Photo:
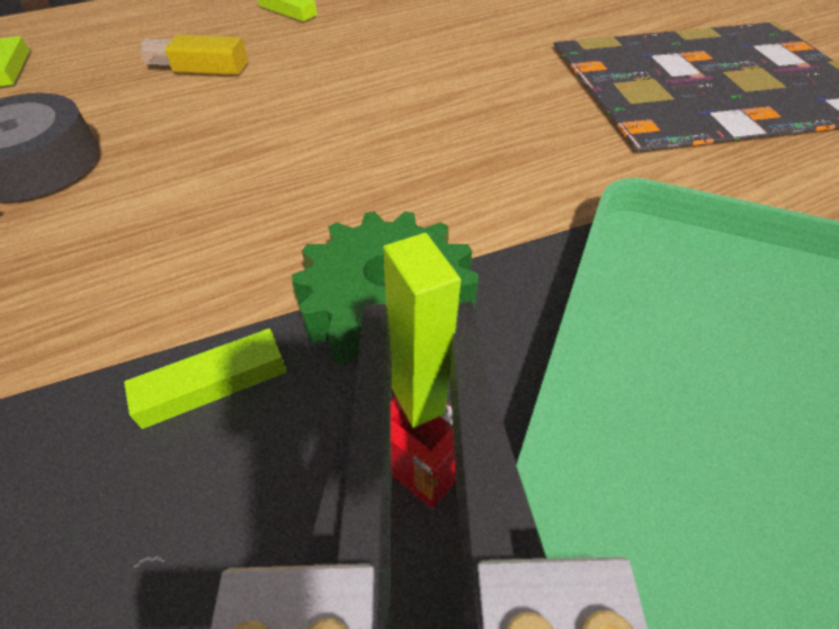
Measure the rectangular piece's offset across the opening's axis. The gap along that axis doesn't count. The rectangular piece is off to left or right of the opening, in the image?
Left
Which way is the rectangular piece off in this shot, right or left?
It's off to the left.
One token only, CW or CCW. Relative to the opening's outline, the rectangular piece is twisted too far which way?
CW
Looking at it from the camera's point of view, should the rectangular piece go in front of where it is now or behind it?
front
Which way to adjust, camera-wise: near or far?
Near.
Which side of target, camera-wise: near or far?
Far.
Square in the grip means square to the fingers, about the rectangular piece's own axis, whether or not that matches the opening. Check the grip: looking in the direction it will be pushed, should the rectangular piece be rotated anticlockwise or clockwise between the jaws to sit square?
It should be rotated clockwise between the jaws.
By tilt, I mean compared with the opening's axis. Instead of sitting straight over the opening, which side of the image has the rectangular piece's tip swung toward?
Left
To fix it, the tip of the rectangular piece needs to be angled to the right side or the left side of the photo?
It needs to be angled to the right side.
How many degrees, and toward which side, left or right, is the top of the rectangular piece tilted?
2 degrees, right
